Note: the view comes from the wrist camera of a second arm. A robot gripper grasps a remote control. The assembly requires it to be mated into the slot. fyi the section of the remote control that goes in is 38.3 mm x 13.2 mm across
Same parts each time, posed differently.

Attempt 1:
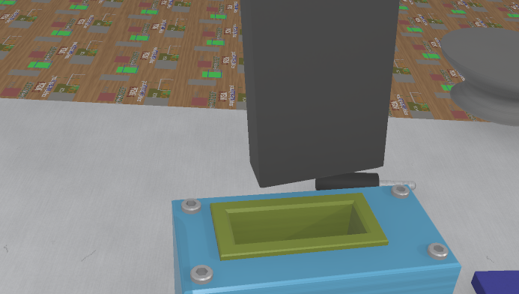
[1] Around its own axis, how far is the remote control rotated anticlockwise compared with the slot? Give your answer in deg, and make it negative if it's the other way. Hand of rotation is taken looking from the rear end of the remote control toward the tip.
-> 3
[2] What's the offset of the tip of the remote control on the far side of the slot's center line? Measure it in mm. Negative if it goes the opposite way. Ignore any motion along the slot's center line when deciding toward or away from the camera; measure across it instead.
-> 12.5
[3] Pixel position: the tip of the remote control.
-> [316, 167]
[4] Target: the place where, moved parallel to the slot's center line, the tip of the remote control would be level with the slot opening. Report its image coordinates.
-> [312, 197]
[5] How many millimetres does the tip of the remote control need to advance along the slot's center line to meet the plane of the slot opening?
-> 11.4 mm

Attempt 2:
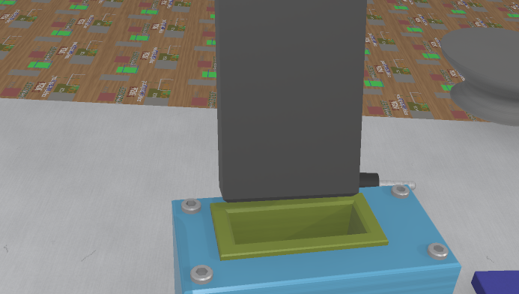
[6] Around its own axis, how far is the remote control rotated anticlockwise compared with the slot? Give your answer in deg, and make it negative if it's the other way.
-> -3
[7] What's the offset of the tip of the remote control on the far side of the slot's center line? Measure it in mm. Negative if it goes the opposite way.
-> -0.9
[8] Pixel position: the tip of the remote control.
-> [287, 193]
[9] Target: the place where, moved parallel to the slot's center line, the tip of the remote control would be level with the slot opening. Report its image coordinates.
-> [285, 221]
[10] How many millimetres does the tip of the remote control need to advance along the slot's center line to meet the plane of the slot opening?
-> 10.1 mm

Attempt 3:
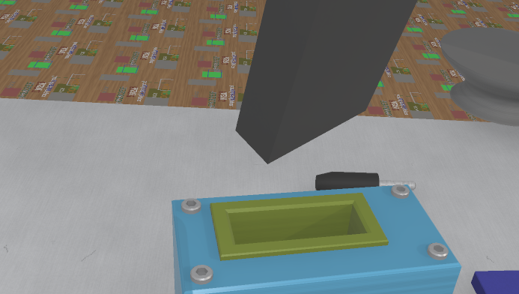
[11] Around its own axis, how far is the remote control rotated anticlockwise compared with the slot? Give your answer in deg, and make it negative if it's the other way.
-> 32
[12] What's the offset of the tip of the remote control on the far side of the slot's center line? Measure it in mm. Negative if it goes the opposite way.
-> 5.5
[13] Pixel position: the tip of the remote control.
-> [302, 123]
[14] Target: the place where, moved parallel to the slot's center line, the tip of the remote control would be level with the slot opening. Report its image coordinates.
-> [293, 209]
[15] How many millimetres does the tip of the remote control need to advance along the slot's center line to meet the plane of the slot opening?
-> 30.1 mm

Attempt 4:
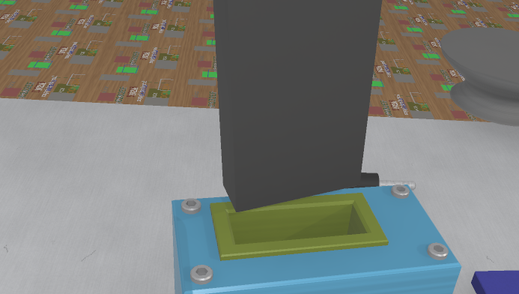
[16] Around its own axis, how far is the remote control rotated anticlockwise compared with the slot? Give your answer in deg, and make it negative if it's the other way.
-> 8
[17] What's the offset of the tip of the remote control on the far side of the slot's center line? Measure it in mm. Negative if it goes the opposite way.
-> 5.0
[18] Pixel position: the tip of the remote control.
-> [291, 188]
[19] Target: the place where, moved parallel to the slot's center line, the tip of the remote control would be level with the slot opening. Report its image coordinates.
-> [289, 209]
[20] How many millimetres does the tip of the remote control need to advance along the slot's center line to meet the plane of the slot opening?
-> 8.1 mm
